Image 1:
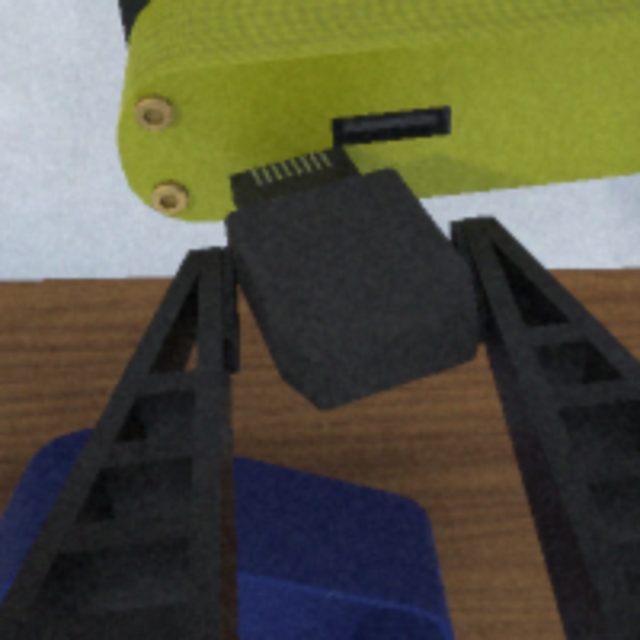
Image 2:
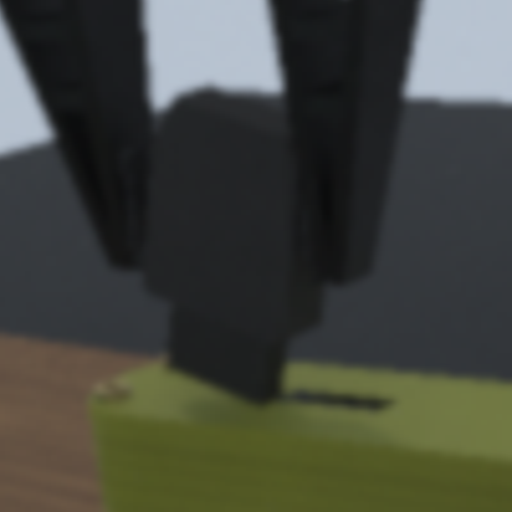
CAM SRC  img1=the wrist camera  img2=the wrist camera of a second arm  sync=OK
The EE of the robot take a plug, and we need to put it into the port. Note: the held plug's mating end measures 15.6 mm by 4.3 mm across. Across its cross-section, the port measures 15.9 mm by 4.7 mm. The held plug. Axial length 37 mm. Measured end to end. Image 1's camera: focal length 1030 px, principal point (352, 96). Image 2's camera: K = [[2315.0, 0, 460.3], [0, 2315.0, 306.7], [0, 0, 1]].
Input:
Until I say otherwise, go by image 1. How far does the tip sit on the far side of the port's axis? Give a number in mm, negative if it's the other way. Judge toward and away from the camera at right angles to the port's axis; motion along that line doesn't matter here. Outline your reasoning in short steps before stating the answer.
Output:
Image 1: tip at (287, 172), port at (391, 126)
Image 2: tip at (223, 384), port at (335, 400)
Let g be the gap along the axis, d the offset away from image 1's camera, and s the offset to the right in image 1
s ≈ -14.7 mm
In image 1 it looks 2.3 mm out along the axis: 0.57 g + 0.82 d + 0.08 s = 2.3
In image 2 it looks 3.7 mm out along the axis: 0.96 g - 0.25 d - 0.16 s = 3.7
Solving: g = 2.1 mm, d = 2.8 mm
=> 2.8
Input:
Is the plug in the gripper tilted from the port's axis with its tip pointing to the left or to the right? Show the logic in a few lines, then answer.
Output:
Tip at (287, 172)
30 mm back along its center line: (374, 318)
If it were straight, that would be at (304, 335)
The difference has a component of 71.7 px to the right
At about 9.22 px/mm, that's 71.7 / 9.22 = 7.8 mm
Its rear end leans asin(7.8 / 30) = 15° that way, so its tip points to the left
=> Left
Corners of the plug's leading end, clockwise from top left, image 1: (228, 174), (341, 144), (342, 170), (232, 200)
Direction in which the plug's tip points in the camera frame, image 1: [-0.37, -0.47, 0.80]
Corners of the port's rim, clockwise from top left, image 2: (274, 400), (296, 389), (398, 400), (377, 411)
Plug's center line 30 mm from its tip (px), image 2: (244, 162)
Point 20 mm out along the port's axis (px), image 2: (317, 245)
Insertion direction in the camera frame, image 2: [0.10, 0.96, 0.26]
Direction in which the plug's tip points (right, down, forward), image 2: [-0.13, 0.91, 0.39]
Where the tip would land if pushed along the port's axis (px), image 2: (225, 400)
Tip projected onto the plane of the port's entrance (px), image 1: (286, 162)
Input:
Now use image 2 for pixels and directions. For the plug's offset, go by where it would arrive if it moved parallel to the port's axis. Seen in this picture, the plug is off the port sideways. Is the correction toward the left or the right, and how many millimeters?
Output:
Toward the right, 13.7 mm
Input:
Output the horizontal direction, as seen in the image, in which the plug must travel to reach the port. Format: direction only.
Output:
right
